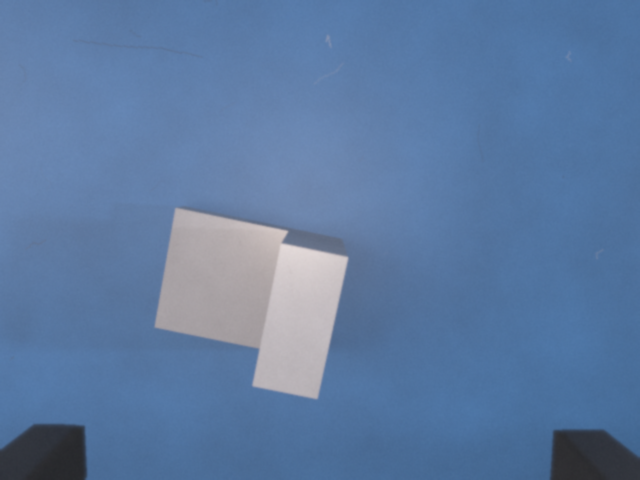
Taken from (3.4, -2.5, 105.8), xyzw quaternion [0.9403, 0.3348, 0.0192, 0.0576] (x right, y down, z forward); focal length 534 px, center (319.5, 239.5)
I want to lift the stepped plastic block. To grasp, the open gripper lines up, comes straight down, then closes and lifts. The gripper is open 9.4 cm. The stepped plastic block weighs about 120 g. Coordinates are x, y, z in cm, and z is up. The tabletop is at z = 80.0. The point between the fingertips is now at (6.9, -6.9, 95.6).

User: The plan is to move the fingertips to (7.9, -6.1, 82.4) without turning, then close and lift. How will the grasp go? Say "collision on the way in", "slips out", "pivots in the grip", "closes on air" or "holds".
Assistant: holds

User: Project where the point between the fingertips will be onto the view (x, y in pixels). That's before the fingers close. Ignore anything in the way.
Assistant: (348, 300)

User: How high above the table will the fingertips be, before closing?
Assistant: 2.4 cm
